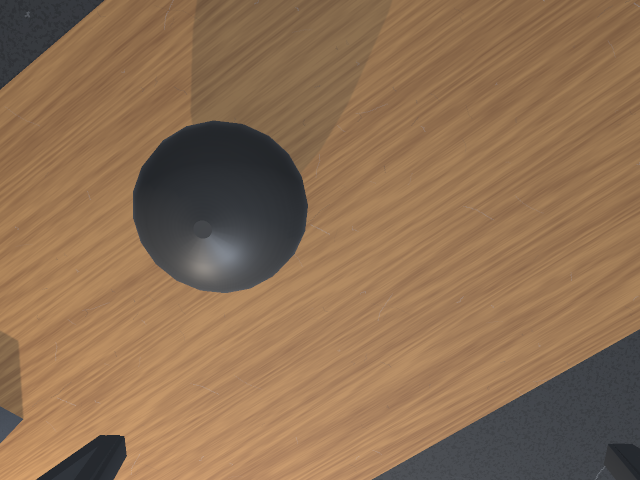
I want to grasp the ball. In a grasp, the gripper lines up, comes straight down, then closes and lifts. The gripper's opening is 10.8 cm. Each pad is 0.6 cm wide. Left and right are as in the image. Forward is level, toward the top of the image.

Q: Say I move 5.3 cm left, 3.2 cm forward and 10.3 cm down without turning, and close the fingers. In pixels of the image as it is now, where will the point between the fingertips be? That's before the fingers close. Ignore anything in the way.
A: (219, 210)

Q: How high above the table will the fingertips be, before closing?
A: 4.0 cm

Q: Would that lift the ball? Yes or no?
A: Yes

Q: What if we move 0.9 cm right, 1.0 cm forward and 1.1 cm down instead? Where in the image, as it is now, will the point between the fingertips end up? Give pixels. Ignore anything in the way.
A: (399, 383)

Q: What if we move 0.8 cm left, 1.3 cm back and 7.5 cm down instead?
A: (326, 339)
